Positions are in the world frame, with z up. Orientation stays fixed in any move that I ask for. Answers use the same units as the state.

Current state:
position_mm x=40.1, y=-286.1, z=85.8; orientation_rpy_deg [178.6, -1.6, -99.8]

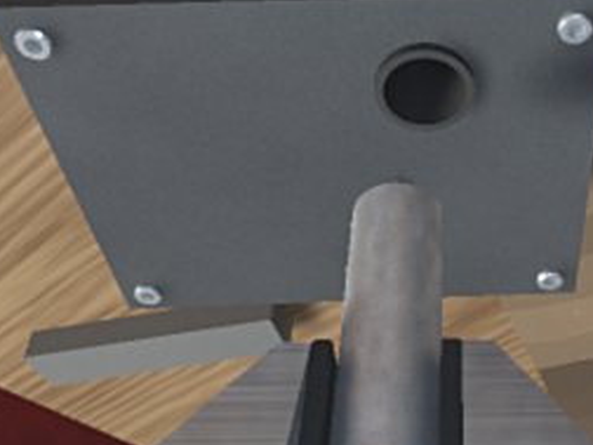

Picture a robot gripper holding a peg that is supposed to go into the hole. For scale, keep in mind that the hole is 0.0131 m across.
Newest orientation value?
[178.6, -1.6, -99.8]
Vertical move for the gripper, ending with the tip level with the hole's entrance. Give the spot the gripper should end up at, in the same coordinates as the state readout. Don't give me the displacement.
x=40.1, y=-286.1, z=67.9
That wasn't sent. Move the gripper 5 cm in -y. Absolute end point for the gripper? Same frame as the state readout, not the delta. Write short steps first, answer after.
Now at x=40.1, y=-286.1, z=85.8
Move by x=0.0, y=-50.0, z=0.0
x: 40.1 + 0.0 = 40.1
y: -286.1 - 50.0 = -336.1
z: 85.8 + 0.0 = 85.8
Answer: x=40.1, y=-336.1, z=85.8
